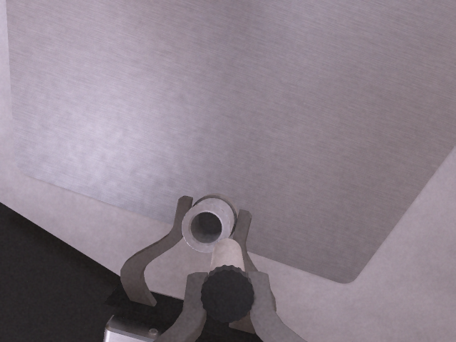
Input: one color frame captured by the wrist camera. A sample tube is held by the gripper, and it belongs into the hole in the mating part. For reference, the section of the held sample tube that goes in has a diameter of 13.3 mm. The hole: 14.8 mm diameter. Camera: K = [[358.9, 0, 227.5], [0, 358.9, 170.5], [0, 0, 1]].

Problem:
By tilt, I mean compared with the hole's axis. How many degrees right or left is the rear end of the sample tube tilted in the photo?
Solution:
5° right.
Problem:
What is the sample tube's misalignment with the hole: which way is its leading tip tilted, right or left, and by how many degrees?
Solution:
Left, 5 degrees
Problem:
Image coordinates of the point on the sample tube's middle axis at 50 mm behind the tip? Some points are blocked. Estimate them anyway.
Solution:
(227,290)
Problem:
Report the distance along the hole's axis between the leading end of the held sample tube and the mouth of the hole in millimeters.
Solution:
Unclear when looking along the axis: roughly 0 to 10 mm. A look from the side would settle it.
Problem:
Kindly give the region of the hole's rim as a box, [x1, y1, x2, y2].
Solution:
[190, 212, 221, 243]
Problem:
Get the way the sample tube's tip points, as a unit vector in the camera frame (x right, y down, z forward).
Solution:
[0.00, -0.02, 1.00]
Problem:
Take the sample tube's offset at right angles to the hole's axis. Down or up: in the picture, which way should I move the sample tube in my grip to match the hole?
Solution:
up
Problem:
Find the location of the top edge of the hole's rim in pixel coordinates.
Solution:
(205,212)
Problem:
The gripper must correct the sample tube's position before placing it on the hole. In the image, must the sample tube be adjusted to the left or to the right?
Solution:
To the left
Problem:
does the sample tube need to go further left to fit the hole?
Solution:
yes
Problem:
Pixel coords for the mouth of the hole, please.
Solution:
(205,228)
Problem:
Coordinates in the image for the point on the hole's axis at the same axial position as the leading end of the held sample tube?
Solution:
(205,228)
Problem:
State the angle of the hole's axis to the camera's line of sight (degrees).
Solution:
13°
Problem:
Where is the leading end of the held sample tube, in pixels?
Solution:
(227,252)
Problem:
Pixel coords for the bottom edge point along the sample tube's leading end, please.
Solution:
(227,265)
